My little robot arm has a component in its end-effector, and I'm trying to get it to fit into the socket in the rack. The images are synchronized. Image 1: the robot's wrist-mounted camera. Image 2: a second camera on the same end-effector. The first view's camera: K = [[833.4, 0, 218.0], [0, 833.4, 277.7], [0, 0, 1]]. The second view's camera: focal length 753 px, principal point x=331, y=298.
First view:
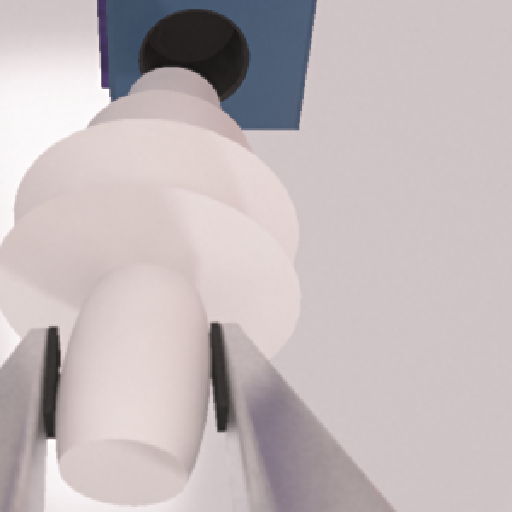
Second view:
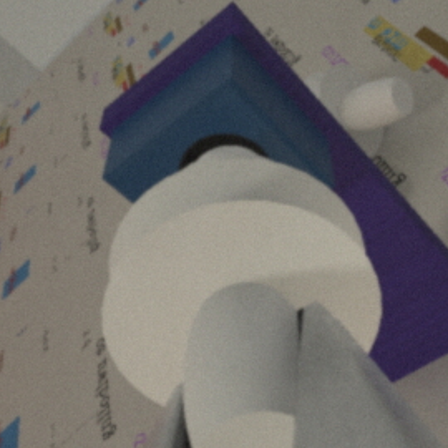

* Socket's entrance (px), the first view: x=194, y=61
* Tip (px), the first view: x=174, y=105
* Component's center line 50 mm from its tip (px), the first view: x=148, y=290
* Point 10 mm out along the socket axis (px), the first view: x=197, y=86
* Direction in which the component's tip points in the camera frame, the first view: [0.04, -0.72, 0.69]
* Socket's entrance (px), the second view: x=226, y=174
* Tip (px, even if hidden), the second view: x=230, y=182
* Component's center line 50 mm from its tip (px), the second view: x=244, y=314
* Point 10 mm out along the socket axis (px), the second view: x=225, y=198
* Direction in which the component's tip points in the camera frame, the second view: [-0.16, -0.59, 0.80]
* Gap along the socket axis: 11 mm
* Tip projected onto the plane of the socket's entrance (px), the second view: x=231, y=154
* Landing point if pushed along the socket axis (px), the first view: x=171, y=76
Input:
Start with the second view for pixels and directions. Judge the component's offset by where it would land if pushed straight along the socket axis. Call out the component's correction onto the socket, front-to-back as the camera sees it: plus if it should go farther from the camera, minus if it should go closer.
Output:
+6 mm
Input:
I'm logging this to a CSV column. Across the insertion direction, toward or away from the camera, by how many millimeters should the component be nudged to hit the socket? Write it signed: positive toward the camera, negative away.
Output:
-6
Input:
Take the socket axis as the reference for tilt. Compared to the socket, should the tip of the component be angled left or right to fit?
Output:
Right.
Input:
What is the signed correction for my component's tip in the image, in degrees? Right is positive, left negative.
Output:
3°
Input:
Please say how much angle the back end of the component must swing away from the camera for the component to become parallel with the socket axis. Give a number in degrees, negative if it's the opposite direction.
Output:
7
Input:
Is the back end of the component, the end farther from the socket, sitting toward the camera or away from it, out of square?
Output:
Toward the camera
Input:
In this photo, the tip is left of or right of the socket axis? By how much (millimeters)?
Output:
Right, 1 mm
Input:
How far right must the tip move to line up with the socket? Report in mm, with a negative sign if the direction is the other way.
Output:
-1
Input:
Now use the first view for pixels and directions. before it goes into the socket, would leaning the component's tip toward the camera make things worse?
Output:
yes
